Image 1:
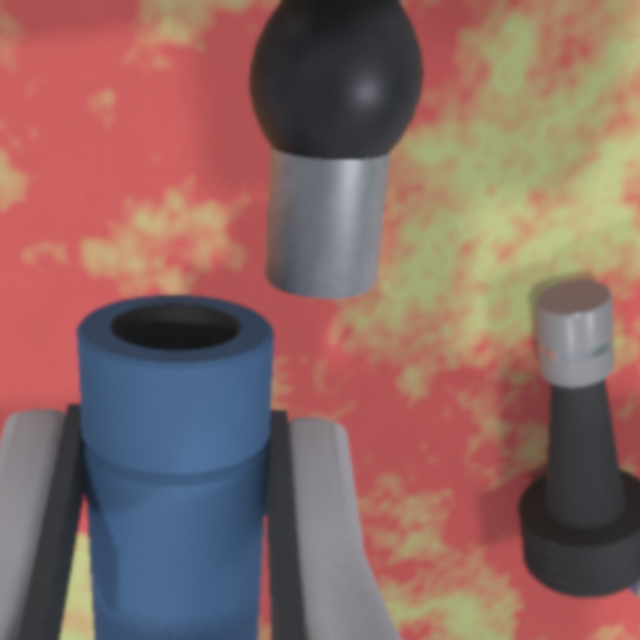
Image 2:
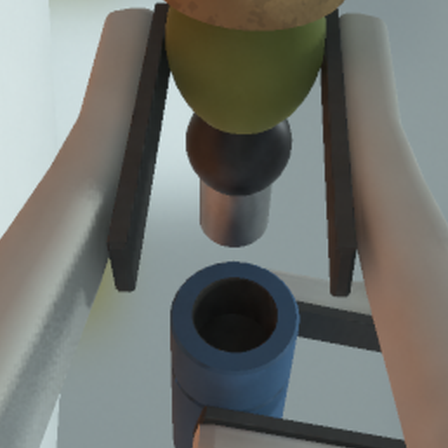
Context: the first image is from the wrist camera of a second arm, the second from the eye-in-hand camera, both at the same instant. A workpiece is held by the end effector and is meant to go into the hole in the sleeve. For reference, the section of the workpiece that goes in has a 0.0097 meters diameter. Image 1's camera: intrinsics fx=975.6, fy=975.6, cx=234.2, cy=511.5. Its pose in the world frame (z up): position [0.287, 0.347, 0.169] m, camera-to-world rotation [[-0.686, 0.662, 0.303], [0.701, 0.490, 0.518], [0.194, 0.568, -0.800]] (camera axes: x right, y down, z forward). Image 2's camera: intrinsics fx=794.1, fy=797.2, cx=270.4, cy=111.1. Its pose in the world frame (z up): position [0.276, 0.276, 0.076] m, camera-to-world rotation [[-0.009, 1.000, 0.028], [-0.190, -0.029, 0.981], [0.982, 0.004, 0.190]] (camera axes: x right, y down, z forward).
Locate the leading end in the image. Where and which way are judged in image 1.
[320, 280]
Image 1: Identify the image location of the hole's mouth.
[175, 325]
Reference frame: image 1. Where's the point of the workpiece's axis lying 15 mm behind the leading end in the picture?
[334, 93]
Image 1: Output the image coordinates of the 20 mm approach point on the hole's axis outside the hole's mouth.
[175, 75]
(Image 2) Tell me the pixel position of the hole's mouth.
[235, 313]
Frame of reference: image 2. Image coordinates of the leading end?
[233, 220]
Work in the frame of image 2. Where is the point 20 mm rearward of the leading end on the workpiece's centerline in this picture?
[240, 118]
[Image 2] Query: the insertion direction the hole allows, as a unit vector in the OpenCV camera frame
[-0.07, 0.72, 0.69]
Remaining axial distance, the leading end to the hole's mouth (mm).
3.9 mm
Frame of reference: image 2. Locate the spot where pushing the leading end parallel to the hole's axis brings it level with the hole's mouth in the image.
[232, 237]
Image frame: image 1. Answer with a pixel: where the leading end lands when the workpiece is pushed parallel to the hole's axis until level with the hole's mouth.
[316, 323]
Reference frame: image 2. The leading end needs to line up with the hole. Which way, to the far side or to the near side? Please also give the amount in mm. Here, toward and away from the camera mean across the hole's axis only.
12.4 mm to the near side
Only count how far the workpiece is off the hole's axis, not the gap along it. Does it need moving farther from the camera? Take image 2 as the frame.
No.
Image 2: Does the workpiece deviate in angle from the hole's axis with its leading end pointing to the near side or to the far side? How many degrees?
0°
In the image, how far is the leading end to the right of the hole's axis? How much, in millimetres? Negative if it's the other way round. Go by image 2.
-1.1
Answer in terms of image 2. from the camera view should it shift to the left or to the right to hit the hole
to the right
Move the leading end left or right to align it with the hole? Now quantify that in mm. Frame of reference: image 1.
12.3 mm left
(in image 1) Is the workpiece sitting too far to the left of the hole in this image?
No
